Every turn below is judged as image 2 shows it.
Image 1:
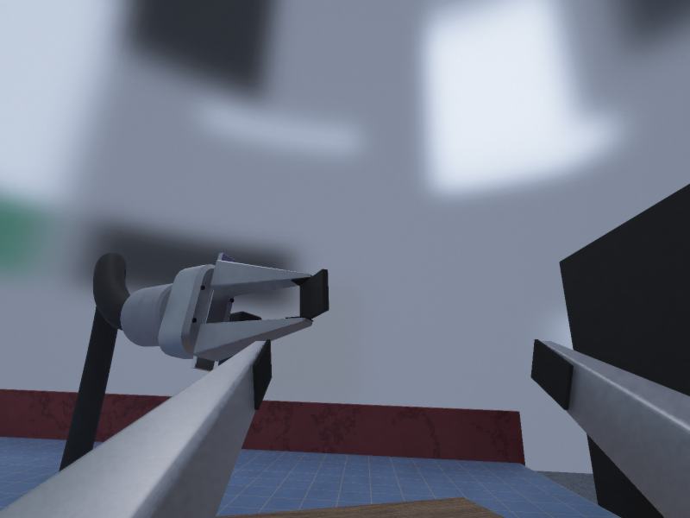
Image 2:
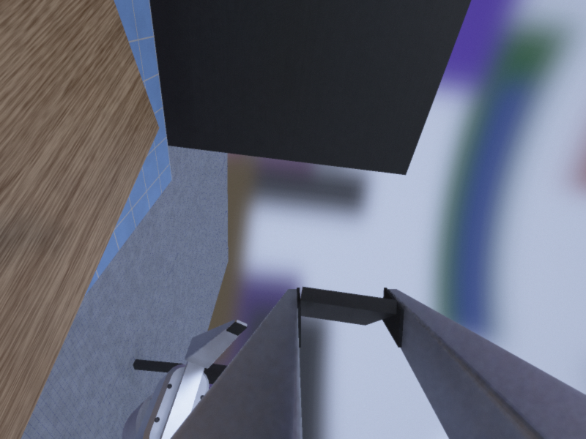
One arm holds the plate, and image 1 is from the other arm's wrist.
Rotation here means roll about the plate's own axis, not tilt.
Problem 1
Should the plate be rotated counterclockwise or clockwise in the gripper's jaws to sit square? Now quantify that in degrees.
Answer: 8° counterclockwise
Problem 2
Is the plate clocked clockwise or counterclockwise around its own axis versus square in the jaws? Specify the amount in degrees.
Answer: 8° clockwise
